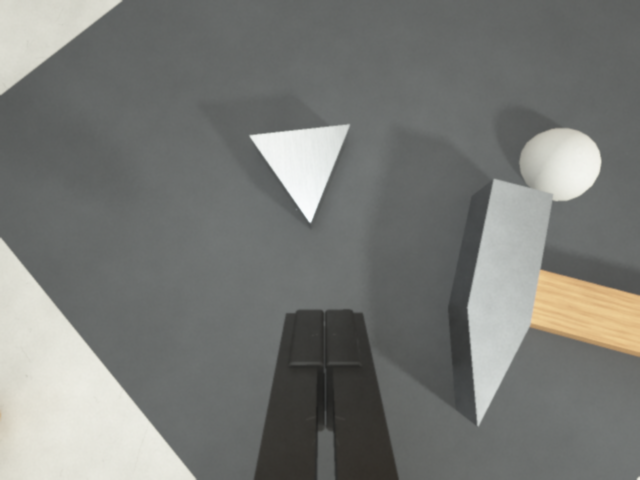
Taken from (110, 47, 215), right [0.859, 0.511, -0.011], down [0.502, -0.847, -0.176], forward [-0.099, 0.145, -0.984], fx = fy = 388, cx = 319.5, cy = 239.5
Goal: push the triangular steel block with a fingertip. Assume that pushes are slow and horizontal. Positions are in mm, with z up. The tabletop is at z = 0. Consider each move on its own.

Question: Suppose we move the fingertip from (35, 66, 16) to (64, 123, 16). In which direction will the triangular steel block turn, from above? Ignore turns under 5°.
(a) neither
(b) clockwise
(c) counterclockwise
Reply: b

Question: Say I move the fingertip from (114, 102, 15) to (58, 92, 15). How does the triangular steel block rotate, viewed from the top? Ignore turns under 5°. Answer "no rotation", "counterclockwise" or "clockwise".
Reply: clockwise

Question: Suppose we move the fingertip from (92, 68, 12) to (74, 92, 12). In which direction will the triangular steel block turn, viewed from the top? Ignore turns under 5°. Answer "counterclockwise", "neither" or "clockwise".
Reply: neither

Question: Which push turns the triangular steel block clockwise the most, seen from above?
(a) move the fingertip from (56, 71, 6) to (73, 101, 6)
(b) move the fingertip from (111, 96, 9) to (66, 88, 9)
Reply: (b)
